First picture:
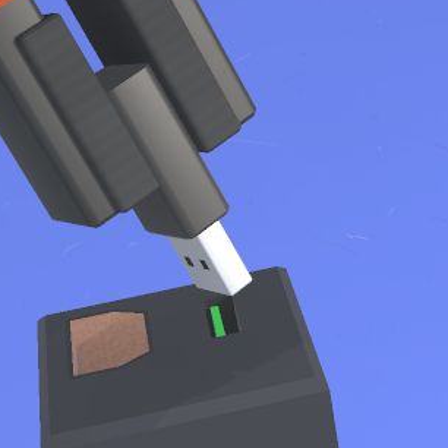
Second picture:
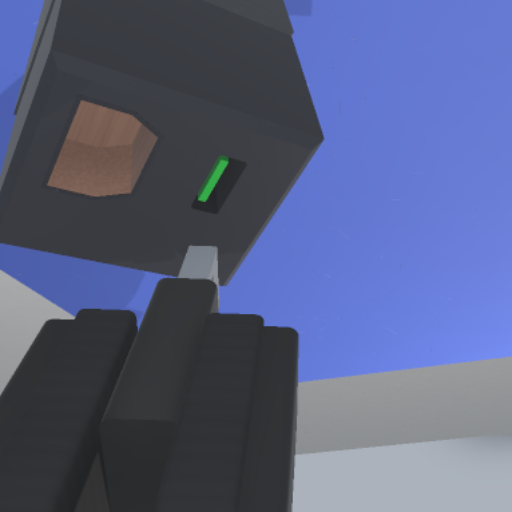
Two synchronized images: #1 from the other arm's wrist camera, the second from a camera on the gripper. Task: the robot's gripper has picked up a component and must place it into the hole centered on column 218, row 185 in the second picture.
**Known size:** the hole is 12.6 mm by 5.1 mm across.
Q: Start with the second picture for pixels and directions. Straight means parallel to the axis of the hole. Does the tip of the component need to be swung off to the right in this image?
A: No.
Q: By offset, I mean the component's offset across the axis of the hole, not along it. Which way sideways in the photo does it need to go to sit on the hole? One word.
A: right
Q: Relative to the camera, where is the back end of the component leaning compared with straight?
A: Toward the camera
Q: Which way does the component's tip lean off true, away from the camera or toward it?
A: Away
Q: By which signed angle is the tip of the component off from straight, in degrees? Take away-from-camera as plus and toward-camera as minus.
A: +16.0°
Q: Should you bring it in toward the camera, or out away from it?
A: In toward the camera
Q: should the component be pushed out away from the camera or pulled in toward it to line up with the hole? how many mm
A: pulled in toward the camera, 9 mm
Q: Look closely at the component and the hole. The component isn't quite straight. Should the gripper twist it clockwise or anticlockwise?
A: clockwise
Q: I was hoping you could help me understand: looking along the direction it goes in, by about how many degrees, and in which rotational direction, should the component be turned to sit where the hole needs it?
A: 26.3° clockwise
